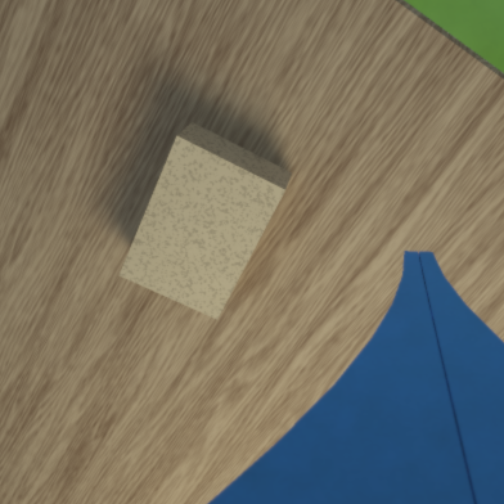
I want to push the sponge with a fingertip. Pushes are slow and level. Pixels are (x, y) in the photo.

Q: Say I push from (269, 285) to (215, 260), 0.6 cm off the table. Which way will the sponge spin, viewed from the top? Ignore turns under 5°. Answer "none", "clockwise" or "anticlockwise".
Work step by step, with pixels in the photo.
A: In the photo, it goes mostly left.
The center of mass is at (205, 224). Projected to the push's height, it's at (208, 219).
The push's line passes below the center of mass.
Pushing left, below the center of mass, turns it clockwise.
Answer: clockwise
